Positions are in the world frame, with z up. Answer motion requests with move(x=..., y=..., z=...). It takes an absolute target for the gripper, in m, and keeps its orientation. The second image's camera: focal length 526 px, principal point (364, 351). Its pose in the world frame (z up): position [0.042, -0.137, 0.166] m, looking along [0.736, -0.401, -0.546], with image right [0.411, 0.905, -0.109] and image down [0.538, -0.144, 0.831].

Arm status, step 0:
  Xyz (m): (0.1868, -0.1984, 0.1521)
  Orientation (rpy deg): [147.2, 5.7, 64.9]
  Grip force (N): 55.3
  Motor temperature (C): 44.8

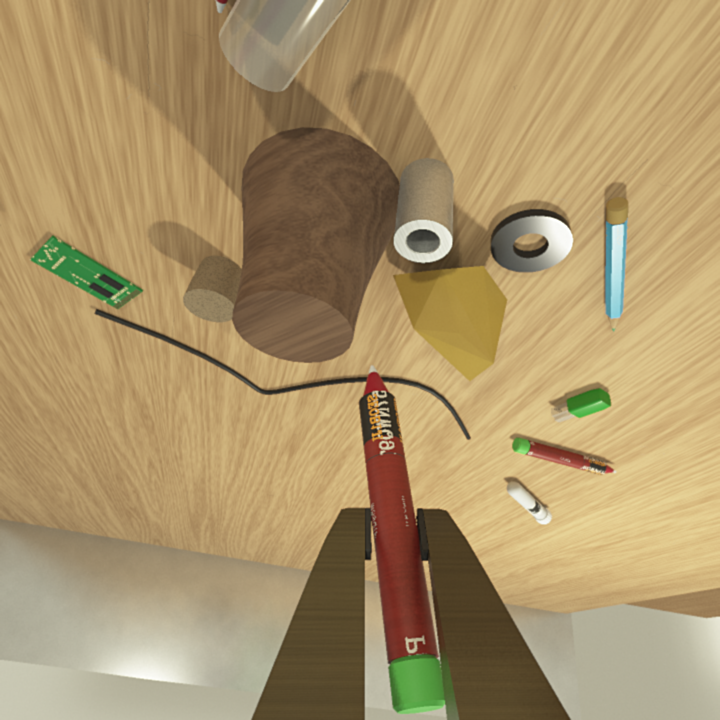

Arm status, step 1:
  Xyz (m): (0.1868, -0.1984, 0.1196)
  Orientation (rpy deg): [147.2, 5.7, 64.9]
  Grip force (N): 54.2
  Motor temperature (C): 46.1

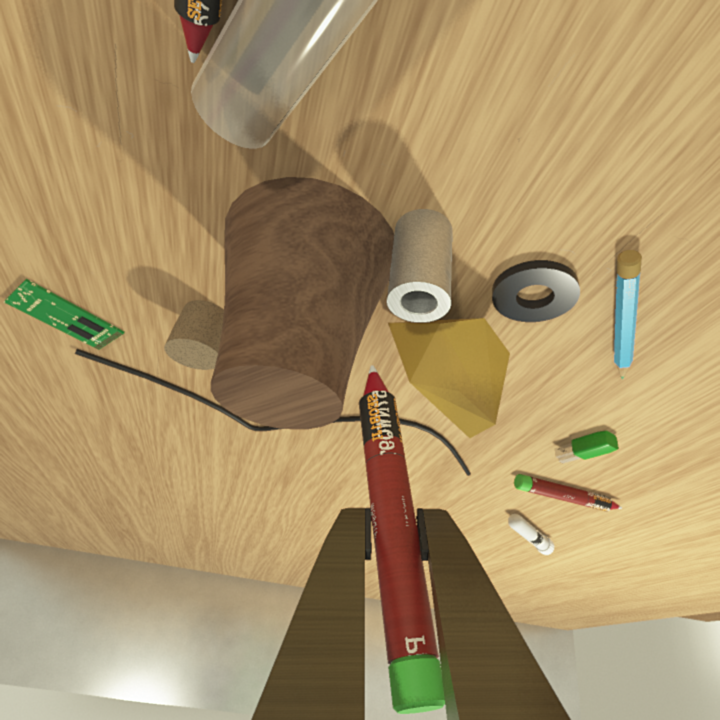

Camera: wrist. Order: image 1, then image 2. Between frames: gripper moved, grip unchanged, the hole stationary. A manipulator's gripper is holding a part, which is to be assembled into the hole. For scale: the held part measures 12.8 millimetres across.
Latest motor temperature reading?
46.1 C

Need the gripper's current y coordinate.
-0.1984 m

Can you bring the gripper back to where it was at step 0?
move(x=0.1868, y=-0.1984, z=0.1521)
